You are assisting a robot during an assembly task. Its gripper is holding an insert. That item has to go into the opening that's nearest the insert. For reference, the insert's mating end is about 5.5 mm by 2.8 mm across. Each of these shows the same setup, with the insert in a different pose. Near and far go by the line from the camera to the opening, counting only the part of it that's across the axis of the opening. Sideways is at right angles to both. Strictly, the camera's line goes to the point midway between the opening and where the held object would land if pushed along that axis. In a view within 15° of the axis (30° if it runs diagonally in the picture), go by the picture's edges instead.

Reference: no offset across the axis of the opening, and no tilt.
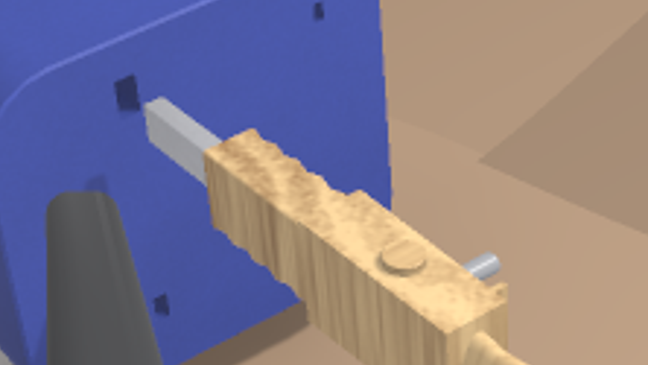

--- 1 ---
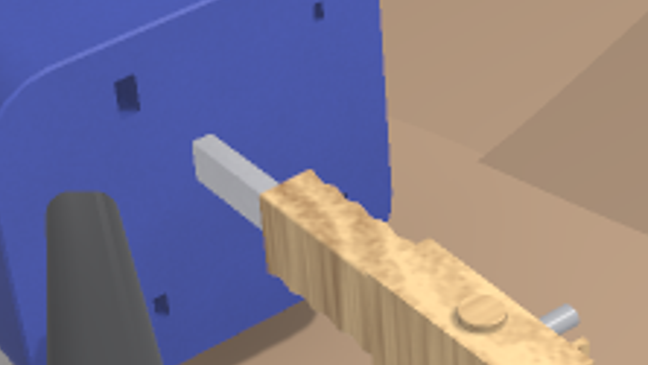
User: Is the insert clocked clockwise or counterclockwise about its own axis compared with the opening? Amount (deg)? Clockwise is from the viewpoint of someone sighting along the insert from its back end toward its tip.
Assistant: 0°
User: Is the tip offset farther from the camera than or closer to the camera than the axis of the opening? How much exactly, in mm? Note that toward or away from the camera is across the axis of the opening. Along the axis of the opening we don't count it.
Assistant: 0.0 mm
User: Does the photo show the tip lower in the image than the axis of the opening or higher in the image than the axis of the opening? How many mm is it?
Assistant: 0.0 mm
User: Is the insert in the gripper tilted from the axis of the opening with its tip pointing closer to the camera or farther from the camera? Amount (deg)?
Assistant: 0°
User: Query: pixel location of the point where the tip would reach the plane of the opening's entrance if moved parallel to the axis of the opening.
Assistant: (127, 97)
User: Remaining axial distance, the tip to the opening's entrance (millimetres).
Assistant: 17.2 mm

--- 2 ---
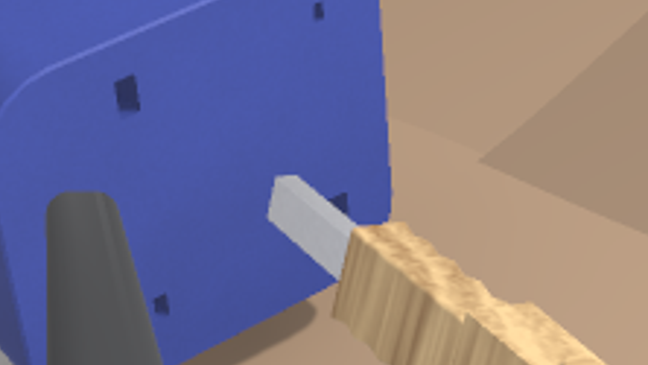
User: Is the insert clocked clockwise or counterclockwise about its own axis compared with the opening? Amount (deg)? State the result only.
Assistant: clockwise, 19°
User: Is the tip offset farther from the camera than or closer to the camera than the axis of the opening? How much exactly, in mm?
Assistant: farther, 4.0 mm
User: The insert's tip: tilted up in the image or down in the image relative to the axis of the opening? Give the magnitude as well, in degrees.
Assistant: up, 2°
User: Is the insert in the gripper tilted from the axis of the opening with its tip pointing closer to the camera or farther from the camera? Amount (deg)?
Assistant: farther, 2°
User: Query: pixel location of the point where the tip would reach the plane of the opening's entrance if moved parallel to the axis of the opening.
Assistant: (154, 101)
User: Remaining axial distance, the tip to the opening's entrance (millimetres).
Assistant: 26.9 mm
